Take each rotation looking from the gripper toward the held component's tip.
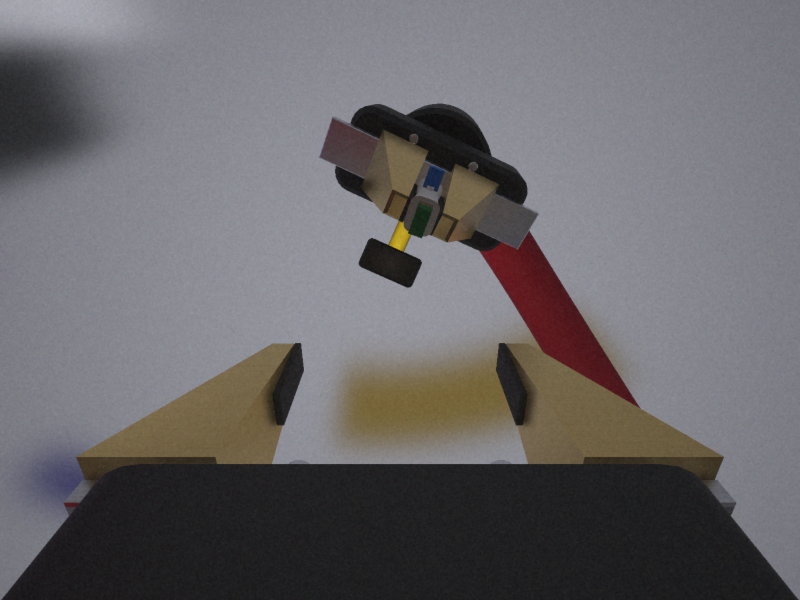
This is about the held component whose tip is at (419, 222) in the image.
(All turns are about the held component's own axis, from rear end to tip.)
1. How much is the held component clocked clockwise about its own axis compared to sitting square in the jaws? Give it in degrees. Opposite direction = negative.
5
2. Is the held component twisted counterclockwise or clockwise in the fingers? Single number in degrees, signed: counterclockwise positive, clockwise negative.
-5
